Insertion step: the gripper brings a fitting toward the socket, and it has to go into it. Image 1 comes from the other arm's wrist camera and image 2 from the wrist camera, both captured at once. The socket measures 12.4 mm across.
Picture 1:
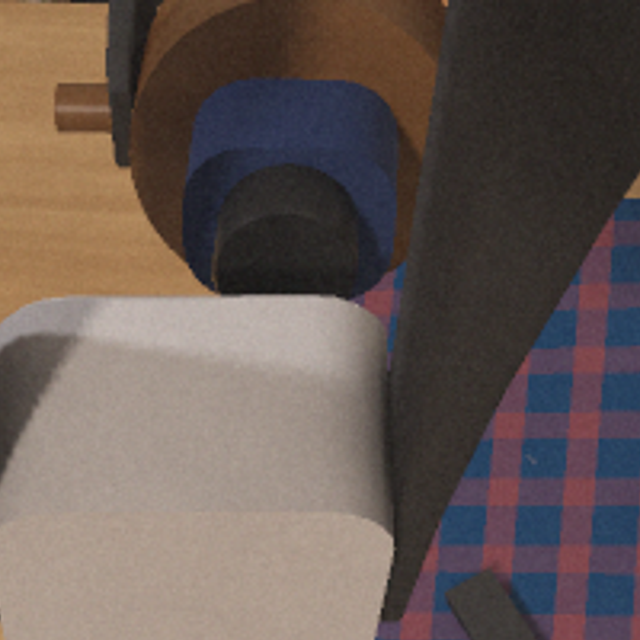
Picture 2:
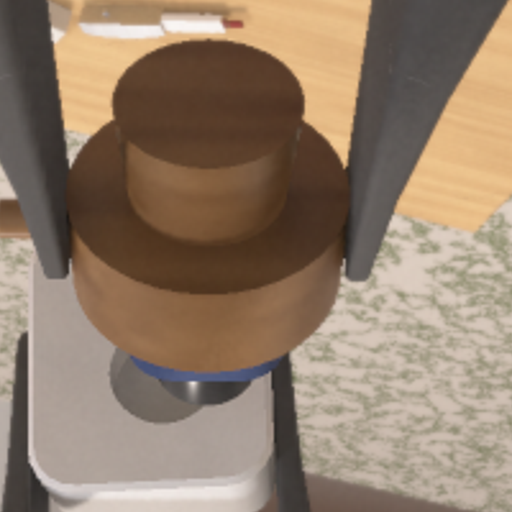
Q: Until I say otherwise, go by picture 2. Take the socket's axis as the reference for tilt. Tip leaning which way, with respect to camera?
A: Toward the camera.

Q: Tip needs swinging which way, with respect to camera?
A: Away from the camera.

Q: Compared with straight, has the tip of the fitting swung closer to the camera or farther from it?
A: closer

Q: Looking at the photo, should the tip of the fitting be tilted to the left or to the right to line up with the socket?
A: To the right.

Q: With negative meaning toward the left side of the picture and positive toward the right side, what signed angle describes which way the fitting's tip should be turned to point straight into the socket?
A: +8°

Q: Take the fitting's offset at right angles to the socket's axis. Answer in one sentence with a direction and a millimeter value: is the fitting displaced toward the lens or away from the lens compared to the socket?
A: It is displaced 3.8 mm toward the lens.

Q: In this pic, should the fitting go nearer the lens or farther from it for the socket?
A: Farther

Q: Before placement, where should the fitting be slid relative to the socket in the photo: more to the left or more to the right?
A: It should be slid more to the left.

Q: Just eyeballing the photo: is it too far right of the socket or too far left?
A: It's too far right.

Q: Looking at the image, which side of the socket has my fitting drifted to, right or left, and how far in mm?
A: Right, 4.6 mm
